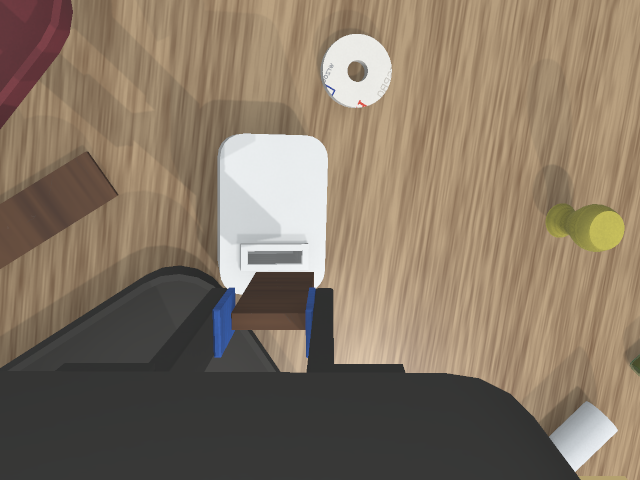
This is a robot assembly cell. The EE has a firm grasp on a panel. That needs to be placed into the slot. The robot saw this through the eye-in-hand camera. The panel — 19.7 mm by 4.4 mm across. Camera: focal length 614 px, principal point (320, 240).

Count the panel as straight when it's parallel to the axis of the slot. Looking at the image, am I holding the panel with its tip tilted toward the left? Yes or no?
No

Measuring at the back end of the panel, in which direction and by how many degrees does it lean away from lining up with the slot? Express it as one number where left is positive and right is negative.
+13°

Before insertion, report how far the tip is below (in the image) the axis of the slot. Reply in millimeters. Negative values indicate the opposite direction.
3.4

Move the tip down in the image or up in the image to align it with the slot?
Up

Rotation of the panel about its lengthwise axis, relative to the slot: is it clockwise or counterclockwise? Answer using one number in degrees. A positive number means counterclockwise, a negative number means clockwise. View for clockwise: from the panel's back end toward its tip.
2

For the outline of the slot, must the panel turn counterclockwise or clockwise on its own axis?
Clockwise

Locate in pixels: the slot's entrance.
(275, 257)

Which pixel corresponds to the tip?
(285, 278)

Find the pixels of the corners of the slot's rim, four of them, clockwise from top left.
(248, 251), (301, 250), (301, 263), (247, 264)

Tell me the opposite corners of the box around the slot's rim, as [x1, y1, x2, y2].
[247, 250, 301, 264]

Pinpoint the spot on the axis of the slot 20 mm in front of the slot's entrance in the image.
(282, 268)

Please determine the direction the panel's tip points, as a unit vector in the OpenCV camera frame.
[0.02, -0.15, 0.99]

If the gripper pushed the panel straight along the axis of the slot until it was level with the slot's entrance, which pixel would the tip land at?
(277, 266)

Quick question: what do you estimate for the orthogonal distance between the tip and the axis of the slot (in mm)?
3.5
